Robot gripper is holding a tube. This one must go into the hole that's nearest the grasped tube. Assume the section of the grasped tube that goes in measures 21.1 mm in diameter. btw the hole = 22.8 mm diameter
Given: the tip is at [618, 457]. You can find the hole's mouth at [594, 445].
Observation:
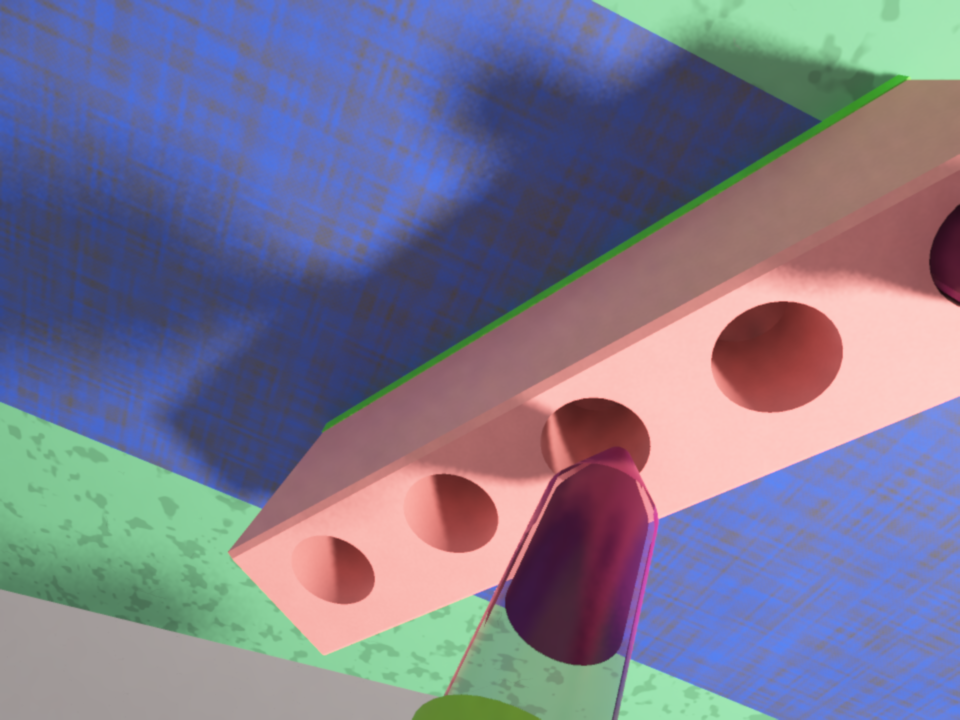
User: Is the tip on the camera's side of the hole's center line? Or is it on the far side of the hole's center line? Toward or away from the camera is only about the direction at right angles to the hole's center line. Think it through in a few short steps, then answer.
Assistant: Tip at [618, 457], hole at [594, 445]
Gap along the axis ≈ 0.7 mm
Pushed straight in, it lands at [618, 455]
Its miss has a component of 9.4 px away from the camera
Scale that way ≈ 4.07 px/mm
Offset = 9.4 / 4.07 = 2.3 mm
Answer: far side
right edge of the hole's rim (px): [650, 446]
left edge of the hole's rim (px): [540, 444]
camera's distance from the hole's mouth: 13.4 cm
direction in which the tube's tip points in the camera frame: [0.38, -0.40, 0.83]
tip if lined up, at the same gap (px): [594, 447]
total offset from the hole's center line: 5.4 mm
